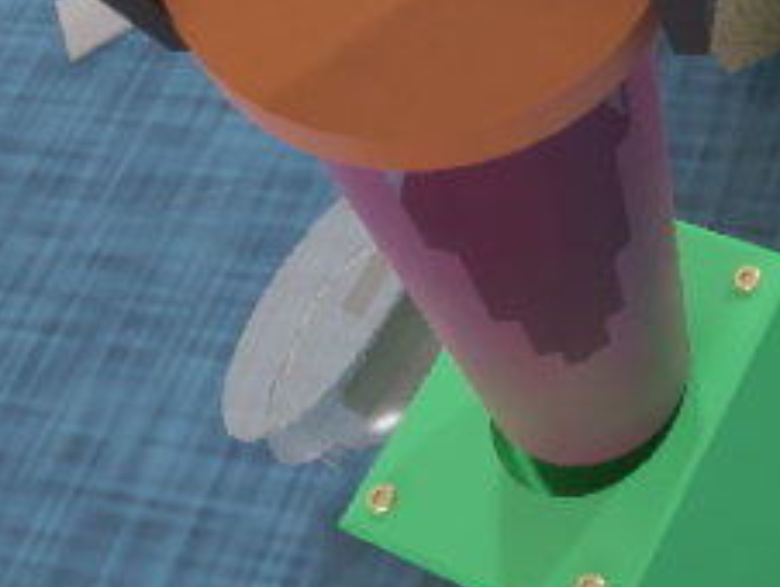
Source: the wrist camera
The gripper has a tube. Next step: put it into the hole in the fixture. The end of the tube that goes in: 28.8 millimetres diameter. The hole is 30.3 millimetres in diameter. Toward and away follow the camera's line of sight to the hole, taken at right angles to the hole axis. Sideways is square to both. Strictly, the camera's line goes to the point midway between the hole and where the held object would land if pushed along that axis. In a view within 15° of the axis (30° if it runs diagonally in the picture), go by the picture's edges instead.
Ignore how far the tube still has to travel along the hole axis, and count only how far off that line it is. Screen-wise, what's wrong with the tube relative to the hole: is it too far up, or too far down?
It's too far up on the screen.
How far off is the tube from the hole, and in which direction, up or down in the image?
3.0 mm up
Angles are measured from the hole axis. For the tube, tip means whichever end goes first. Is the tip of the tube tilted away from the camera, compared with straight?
Yes
